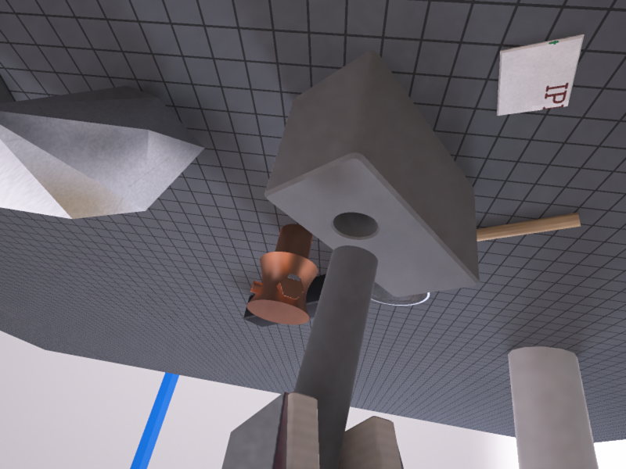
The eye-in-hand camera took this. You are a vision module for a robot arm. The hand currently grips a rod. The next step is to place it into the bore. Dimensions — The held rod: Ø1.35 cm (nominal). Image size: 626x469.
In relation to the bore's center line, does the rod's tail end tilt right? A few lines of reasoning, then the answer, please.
Tip at (354, 258)
30 mm back along its center line: (330, 360)
If it were straight, that would be at (340, 363)
The difference has a component of 10.3 px left
At about 4.06 px/mm, that's 10.3 / 4.06 = 2.5 mm
Its tail end leans asin(2.5 / 30) = 5° that way, so its tip points right
=> No
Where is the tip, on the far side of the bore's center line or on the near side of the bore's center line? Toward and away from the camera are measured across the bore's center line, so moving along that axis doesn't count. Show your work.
Tip at (354, 258), bore at (355, 226)
Gap along the axis ≈ 12.1 mm
Pushed straight in, it lands at (359, 224)
Its miss has a component of 2.9 px to the near side
Scale that way ≈ 1.8 px/mm
Offset = 2.9 / 1.8 = 1.6 mm
=> Near side
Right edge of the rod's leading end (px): (378, 263)
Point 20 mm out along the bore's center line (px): (346, 285)
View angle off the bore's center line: 57°
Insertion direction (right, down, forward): [0.18, -0.84, 0.52]
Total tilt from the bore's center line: 5°
